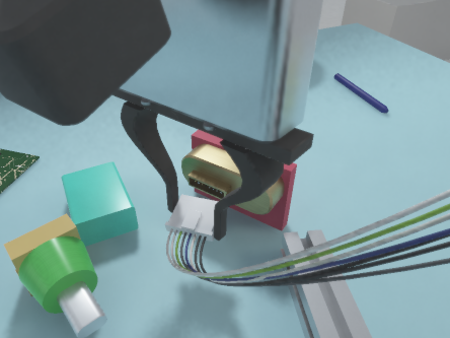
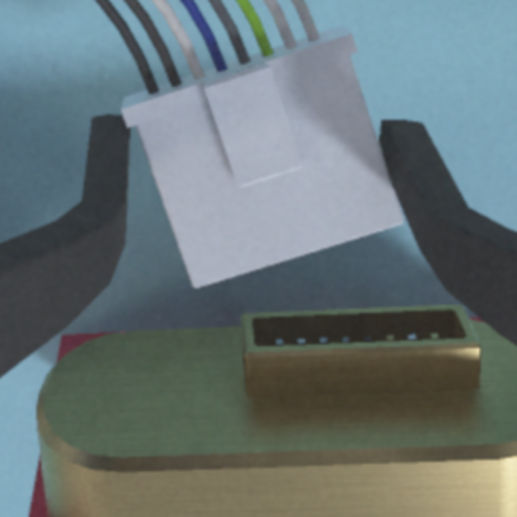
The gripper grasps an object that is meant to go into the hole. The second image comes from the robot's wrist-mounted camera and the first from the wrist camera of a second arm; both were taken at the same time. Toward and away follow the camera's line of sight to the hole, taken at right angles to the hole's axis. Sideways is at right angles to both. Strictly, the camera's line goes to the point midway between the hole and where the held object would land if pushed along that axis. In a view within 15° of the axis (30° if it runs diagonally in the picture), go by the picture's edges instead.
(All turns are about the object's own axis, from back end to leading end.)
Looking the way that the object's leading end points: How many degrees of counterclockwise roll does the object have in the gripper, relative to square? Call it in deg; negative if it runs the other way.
-2
